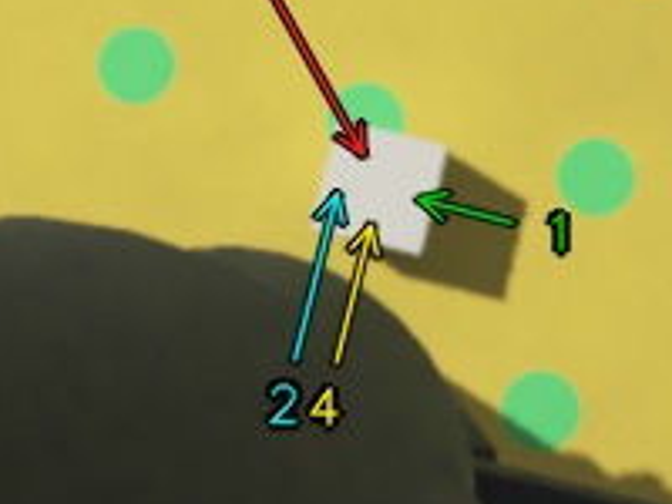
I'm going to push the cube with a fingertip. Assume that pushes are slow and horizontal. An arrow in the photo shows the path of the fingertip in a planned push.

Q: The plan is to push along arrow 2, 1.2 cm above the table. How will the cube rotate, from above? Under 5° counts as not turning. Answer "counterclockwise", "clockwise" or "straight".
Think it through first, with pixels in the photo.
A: The push goes from (294, 360) to (336, 194).
In the photo, it goes mostly up.
The center of mass is at (383, 187).
The push's line passes left of the center of mass.
Pushing up, left of the center of mass, turns it clockwise.
Answer: clockwise
